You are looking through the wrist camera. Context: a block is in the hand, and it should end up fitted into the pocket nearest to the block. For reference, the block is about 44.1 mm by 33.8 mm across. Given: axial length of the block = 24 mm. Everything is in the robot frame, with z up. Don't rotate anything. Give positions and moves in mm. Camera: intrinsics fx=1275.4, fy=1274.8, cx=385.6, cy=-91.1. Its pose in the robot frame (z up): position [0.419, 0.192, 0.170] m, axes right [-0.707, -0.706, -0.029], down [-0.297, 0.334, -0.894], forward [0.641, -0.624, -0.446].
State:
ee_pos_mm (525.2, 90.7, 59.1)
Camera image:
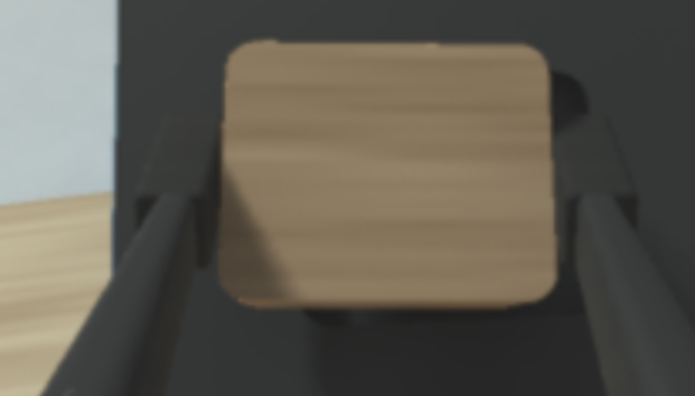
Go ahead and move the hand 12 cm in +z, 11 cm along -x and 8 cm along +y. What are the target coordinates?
(415.2, 170.7, 179.1)
